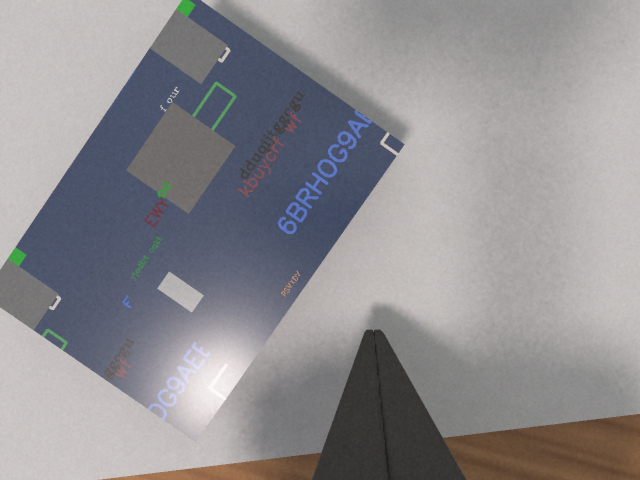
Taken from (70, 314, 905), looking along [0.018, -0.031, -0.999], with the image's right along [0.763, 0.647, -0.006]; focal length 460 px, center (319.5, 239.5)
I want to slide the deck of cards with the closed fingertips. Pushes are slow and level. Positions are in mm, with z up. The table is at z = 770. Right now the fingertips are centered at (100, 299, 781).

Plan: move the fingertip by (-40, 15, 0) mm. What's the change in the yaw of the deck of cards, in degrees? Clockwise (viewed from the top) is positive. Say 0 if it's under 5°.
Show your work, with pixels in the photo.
The push goes from (372, 334) to (296, 196).
In the photo, it goes mostly up.
The center of mass is at (201, 220).
The push's line passes right of the center of mass.
Pushing up, right of the center of mass, turns it counterclockwise.
Answer: -17
